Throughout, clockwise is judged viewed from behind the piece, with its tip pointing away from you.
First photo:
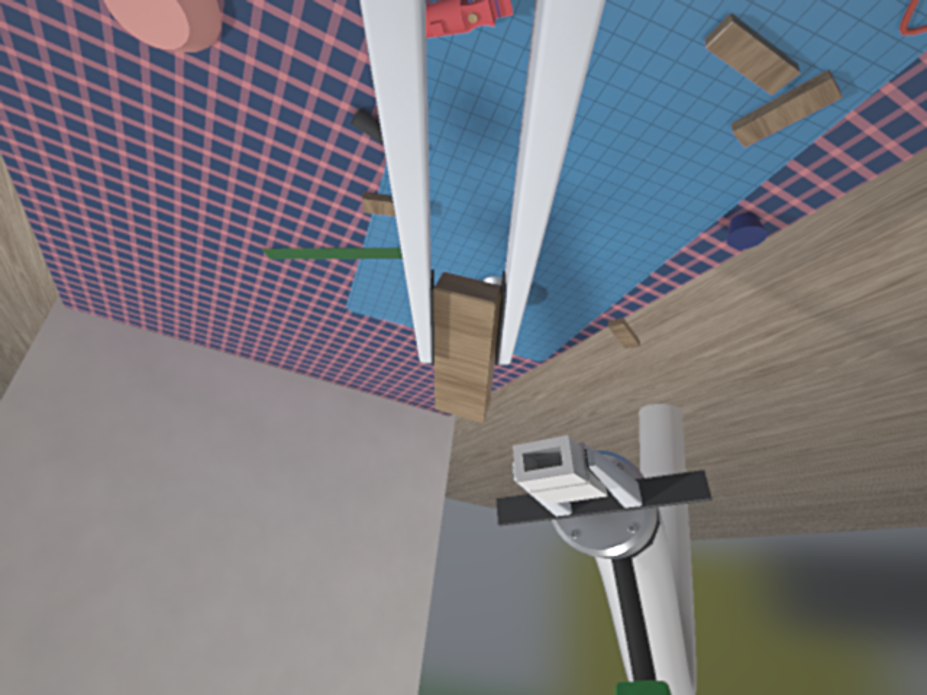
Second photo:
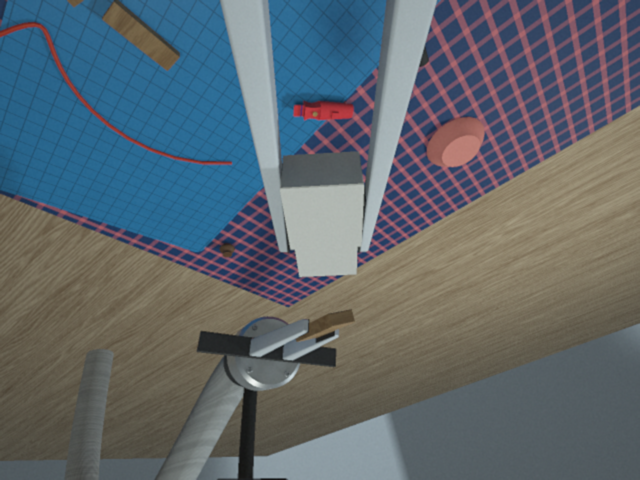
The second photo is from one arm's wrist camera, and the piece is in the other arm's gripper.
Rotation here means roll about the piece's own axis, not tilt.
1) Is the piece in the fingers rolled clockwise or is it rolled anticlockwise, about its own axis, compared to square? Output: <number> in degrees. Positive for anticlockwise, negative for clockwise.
-18
